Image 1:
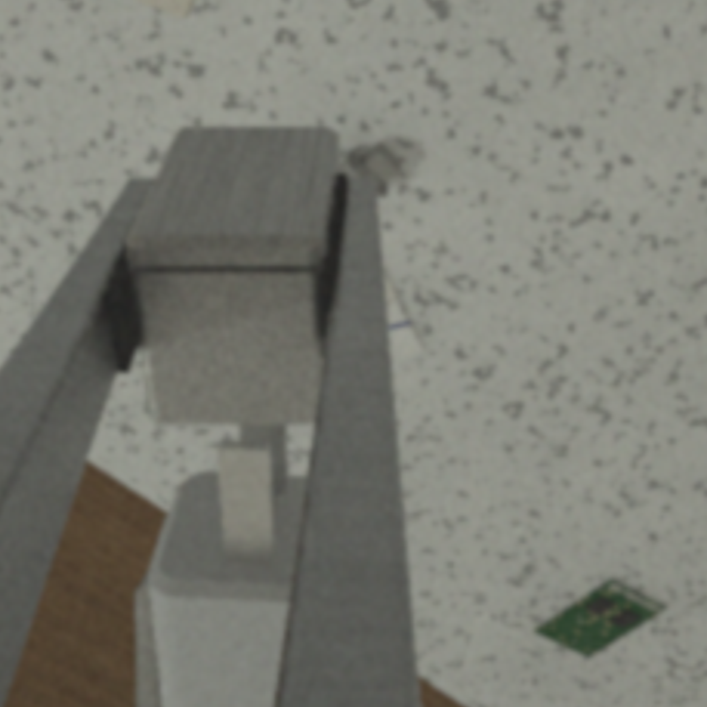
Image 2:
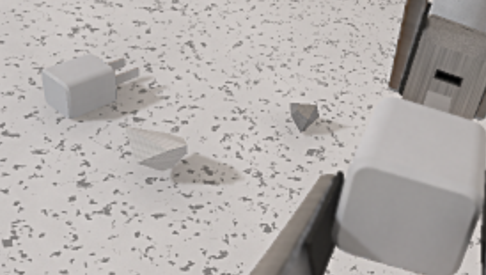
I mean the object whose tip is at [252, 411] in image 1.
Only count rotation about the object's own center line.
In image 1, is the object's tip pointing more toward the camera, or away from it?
Toward
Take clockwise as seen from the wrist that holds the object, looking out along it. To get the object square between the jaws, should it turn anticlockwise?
Yes
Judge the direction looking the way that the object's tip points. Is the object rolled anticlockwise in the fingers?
No
